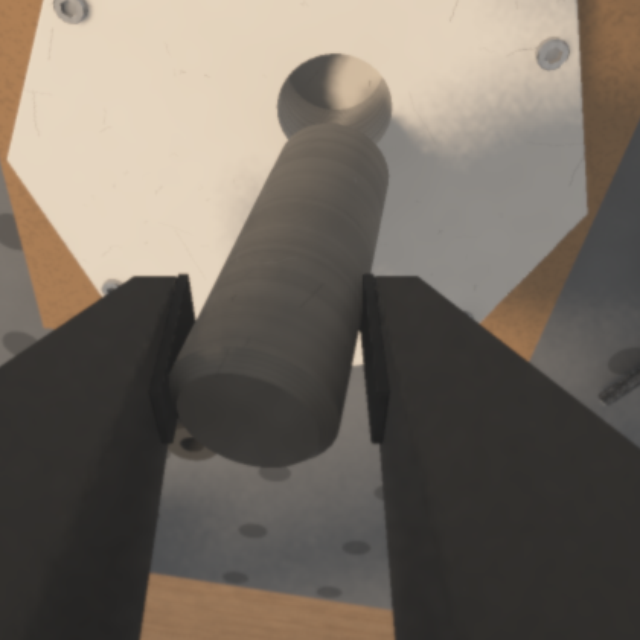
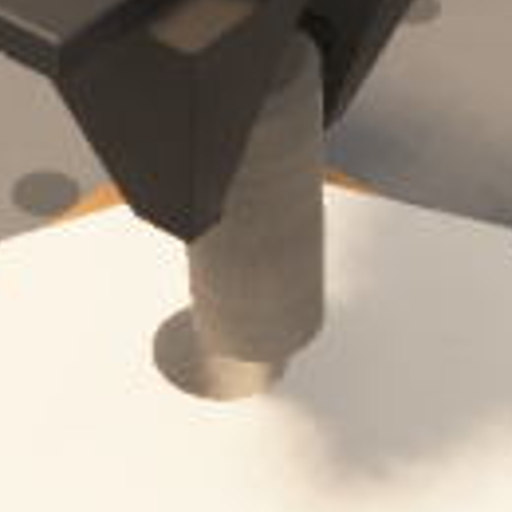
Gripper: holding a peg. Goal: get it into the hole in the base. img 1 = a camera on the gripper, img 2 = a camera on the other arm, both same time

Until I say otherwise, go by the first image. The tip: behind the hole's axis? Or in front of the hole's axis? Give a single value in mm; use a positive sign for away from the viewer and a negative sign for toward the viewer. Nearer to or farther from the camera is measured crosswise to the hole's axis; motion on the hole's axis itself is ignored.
6.6
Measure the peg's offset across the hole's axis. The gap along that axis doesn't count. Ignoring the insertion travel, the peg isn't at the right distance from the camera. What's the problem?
It's too far from the camera.
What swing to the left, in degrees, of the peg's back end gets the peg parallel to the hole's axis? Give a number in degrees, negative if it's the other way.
-9
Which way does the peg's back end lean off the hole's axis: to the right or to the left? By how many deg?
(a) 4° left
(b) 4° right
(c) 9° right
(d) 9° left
d
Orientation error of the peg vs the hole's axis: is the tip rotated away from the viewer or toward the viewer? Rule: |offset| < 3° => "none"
none
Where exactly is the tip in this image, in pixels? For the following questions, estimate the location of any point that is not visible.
(334, 170)
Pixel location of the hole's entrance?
(334, 110)
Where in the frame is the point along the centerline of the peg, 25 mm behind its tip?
(306, 250)
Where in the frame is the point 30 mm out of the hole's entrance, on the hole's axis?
(332, 193)
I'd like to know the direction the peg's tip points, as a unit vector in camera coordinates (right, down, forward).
[0.21, -0.61, 0.77]
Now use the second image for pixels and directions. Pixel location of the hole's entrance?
(220, 350)
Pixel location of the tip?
(259, 316)
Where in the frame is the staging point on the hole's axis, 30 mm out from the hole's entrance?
(229, 211)
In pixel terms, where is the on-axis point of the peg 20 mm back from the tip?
(254, 235)
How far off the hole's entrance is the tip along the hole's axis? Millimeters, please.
11.4 mm
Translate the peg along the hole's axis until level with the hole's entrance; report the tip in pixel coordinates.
(255, 367)
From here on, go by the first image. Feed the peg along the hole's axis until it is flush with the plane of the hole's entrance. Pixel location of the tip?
(334, 141)
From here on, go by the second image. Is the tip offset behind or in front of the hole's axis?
In front
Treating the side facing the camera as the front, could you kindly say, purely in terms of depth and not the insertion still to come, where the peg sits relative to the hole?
In front of it
